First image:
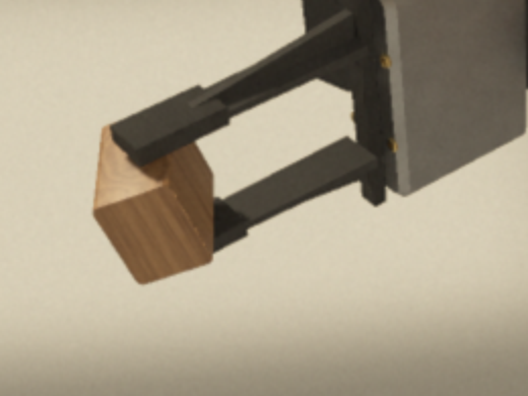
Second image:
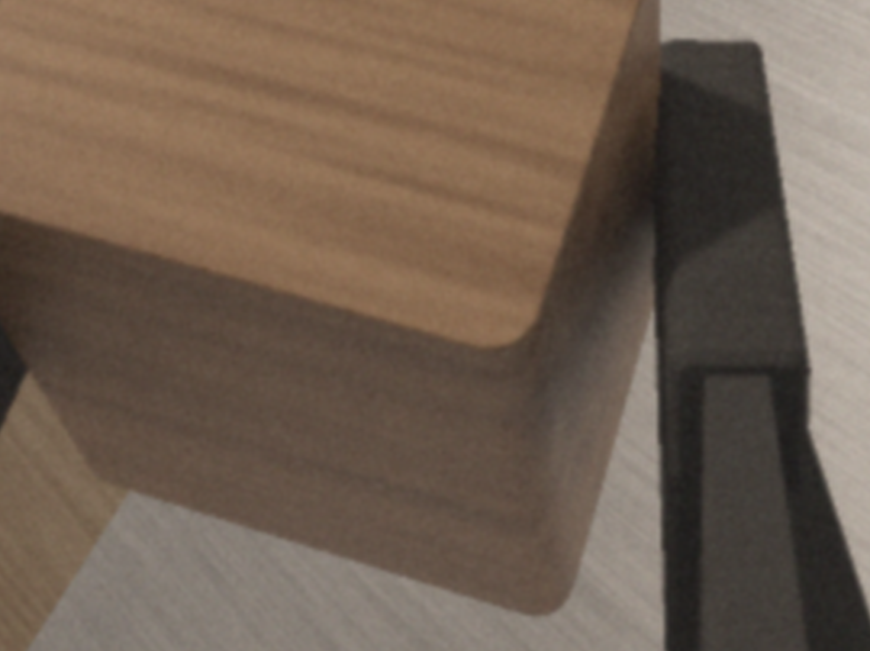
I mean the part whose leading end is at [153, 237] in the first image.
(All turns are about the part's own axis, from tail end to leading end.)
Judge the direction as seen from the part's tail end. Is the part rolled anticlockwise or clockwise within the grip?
clockwise

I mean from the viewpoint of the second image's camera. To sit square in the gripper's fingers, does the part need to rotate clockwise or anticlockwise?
anticlockwise

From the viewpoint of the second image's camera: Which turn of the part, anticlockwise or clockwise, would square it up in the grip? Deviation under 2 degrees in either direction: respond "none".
anticlockwise
